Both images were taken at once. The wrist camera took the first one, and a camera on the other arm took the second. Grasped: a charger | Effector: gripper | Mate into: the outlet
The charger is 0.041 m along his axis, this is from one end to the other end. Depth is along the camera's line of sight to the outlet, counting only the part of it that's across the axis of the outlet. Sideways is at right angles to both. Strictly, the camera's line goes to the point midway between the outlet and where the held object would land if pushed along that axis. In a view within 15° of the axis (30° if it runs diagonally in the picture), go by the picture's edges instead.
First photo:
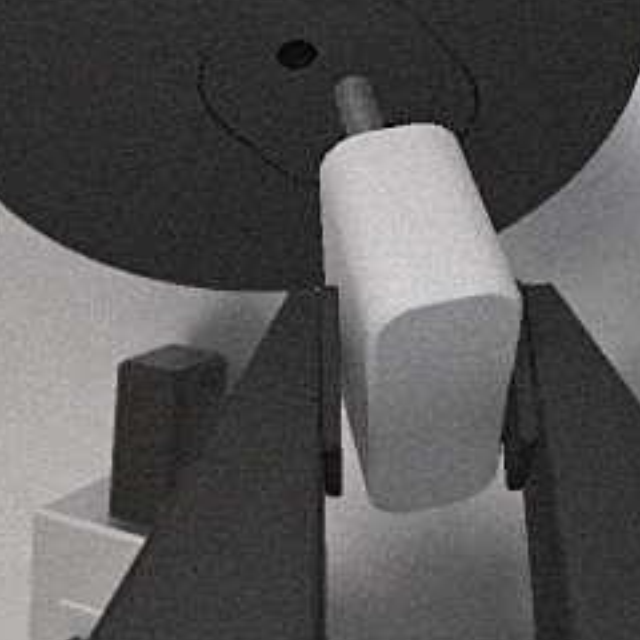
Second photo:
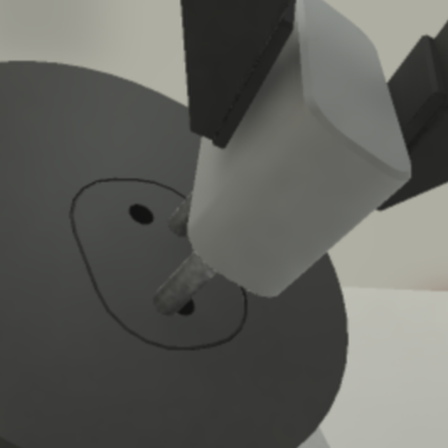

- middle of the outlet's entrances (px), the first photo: (342, 97)
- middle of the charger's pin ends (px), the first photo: (352, 144)
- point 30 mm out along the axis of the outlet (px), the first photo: (368, 298)
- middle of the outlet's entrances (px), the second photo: (160, 256)
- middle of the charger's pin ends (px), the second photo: (170, 264)
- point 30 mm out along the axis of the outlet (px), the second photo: (250, 127)
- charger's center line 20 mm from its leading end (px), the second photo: (245, 182)
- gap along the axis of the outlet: 3.8 mm
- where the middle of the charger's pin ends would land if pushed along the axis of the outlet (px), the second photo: (160, 278)
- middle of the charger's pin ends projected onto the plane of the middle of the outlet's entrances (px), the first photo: (349, 121)
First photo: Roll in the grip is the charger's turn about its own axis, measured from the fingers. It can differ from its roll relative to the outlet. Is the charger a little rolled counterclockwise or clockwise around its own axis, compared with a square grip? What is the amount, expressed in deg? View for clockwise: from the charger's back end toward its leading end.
counterclockwise, 1°
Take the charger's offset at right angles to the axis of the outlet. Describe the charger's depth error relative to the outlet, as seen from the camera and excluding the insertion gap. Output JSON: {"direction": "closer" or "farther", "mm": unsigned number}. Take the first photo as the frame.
{"direction": "farther", "mm": 4.7}
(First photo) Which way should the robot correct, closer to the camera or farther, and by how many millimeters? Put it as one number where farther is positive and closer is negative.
-4.7 mm
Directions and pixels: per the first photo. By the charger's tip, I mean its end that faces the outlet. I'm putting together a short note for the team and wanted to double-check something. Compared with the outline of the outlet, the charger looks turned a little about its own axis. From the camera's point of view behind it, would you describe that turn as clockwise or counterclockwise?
Clockwise
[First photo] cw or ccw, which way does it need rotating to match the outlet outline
ccw
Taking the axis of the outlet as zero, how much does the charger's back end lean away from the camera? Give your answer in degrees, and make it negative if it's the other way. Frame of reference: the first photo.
-4
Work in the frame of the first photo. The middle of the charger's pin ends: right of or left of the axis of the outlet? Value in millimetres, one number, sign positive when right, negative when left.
0.5
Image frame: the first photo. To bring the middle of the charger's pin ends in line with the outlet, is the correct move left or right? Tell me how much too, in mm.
left, 0.5 mm
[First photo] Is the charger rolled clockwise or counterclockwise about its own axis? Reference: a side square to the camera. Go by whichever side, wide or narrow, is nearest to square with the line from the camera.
clockwise
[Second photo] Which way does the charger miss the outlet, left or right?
right
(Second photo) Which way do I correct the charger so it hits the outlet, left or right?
left
